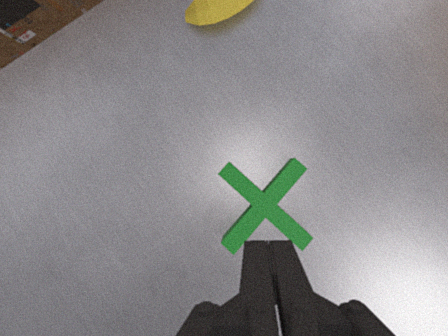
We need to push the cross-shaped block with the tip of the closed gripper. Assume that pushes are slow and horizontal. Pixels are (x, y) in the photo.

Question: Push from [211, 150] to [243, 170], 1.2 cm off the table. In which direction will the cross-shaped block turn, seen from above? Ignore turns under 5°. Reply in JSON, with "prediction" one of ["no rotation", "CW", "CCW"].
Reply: {"prediction": "CW"}

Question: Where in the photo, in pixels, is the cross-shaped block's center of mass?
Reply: [263, 203]
